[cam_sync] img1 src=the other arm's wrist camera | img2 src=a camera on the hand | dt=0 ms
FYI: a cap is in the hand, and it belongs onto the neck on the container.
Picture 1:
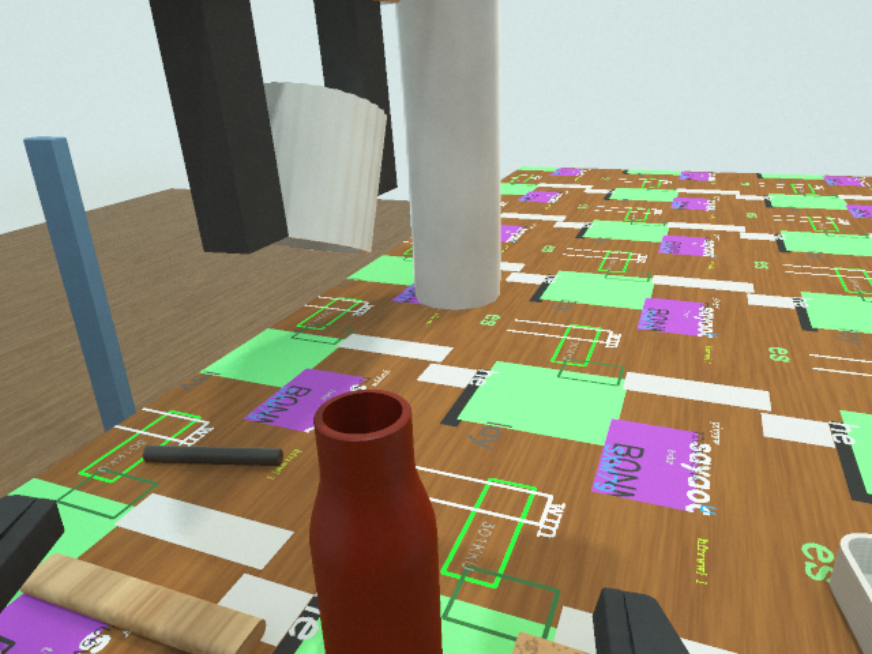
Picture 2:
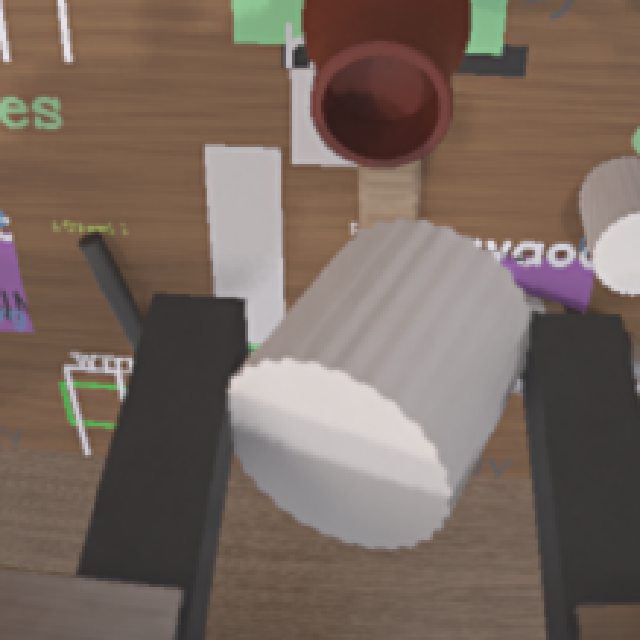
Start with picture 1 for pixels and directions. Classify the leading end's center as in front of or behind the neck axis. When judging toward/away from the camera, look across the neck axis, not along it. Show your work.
Picture 1: leading end at [302, 244], neck at [362, 412]
Picture 2: leading end at [430, 313], neck at [381, 108]
Let g be the gap along the axis, d the offset away from picture 1's camera, and s the offset to the right in picture 1
s ≈ -10.4 mm
In picture 1 it looks 40.2 mm out along the axis: 0.86 g + 0.51 d + 0.02 s = 40.2
In picture 2 it looks 9.0 mm across the axis (right is positive): -0.83 d - 0.55 s = 9.0
Solving: g = 49.3 mm, d = -4.0 mm
Answer: In front
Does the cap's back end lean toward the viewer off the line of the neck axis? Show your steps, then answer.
If it were straight, the cap would be seen about 75° from end-on
It's seen about 94° from end-on
Its back end leans 94 - 75 = 19° away from the viewer, so its leading end points toward the viewer
Answer: No
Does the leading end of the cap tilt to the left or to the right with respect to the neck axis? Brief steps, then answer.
Leading end at [302, 244]
30 mm back along its center line: [317, 115]
If it were straight, that would be at [286, 109]
The difference has a component of 29.6 px to the right
At about 4.54 px/mm, that's 29.6 / 4.54 = 6.5 mm
Its back end leans asin(6.5 / 30) = 13° that way, so its leading end points to the left
Answer: Left
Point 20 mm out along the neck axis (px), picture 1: [356, 345]
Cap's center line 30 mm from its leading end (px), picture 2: [338, 450]
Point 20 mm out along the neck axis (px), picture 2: [377, 166]
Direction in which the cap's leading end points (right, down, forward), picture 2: [0.39, -0.50, 0.77]
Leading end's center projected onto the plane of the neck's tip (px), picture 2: [427, 142]
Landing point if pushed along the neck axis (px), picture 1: [324, 424]
